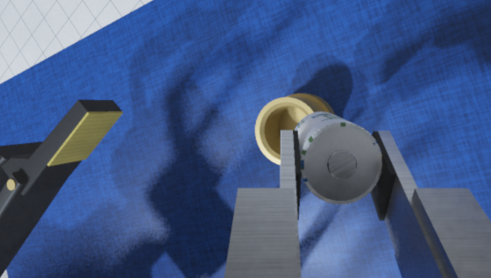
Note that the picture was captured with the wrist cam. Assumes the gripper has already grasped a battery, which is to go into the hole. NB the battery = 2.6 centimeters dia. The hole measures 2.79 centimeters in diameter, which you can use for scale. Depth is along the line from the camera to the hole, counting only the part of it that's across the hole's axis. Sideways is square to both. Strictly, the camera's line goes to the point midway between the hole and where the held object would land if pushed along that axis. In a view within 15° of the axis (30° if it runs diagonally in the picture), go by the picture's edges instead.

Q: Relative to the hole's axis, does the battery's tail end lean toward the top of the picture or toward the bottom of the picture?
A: down
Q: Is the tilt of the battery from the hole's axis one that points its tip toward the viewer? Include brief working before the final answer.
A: Tip at (320, 139)
50 mm back along its center line: (341, 164)
If it were straight, that would be at (282, 160)
The difference has a component of 49.6 px toward the viewer
At about 3.0 px/mm, that's 49.6 / 3.0 = 16.5 mm
Its tail end leans asin(16.5 / 50) = 19° that way, so its tip points away from the viewer
So: no
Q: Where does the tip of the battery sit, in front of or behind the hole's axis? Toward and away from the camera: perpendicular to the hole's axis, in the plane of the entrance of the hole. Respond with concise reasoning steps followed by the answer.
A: Tip at (320, 139), hole at (286, 131)
Gap along the axis ≈ 17.5 mm
Pushed straight in, it lands at (329, 134)
Its miss has a component of 38.4 px toward the viewer
Scale that way ≈ 1.81 px/mm
Offset = 38.4 / 1.81 = 21.2 mm
So: in front
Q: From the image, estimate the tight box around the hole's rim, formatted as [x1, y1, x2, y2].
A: [262, 105, 311, 157]
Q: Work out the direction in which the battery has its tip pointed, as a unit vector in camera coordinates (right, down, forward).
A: [-0.03, -0.06, 1.00]
